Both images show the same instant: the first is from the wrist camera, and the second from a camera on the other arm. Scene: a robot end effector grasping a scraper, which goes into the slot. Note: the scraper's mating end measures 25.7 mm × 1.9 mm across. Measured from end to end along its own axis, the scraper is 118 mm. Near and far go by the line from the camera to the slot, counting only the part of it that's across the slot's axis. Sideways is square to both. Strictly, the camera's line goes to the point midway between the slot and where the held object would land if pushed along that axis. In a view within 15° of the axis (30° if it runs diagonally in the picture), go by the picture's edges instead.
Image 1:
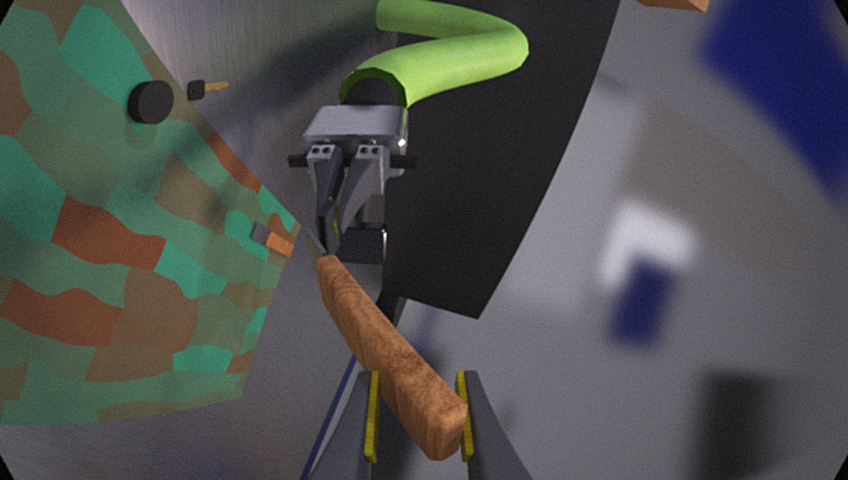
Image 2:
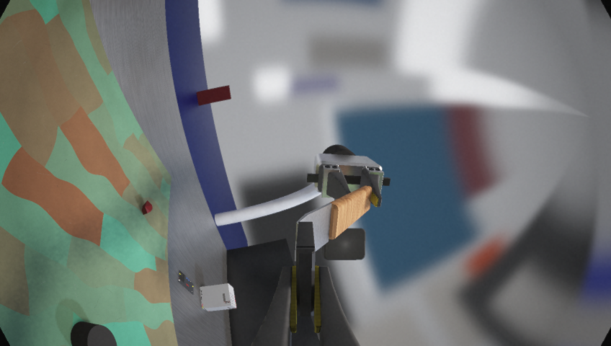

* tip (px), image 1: (308, 247)
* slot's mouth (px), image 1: (323, 239)
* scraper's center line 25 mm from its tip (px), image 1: (321, 268)
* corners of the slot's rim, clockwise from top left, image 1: (317, 216), (324, 216), (328, 261), (322, 261)
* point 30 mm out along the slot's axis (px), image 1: (305, 266)
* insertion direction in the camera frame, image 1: [-0.02, -0.42, 0.91]
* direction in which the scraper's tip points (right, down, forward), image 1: [-0.56, -0.36, 0.75]
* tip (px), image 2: (296, 242)
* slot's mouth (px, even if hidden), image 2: (305, 252)
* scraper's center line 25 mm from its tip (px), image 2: (320, 227)
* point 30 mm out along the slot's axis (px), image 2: (305, 227)
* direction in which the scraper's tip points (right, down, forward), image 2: [-0.54, 0.09, -0.84]
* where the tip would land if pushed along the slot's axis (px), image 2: (295, 254)
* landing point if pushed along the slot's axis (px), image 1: (315, 237)

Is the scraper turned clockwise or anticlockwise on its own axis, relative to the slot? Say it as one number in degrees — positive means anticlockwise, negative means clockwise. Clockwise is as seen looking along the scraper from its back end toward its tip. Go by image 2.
3.0

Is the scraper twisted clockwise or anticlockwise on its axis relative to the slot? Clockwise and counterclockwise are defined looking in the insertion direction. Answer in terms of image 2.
anticlockwise

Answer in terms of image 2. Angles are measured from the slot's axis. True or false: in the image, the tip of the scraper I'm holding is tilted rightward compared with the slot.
False

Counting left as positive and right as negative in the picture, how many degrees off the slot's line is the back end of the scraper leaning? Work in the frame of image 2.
-32.7°

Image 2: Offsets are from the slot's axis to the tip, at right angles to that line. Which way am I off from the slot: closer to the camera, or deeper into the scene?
Deeper into the scene.

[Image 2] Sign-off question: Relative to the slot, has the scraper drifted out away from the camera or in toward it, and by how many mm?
Out away from the camera, 1.0 mm
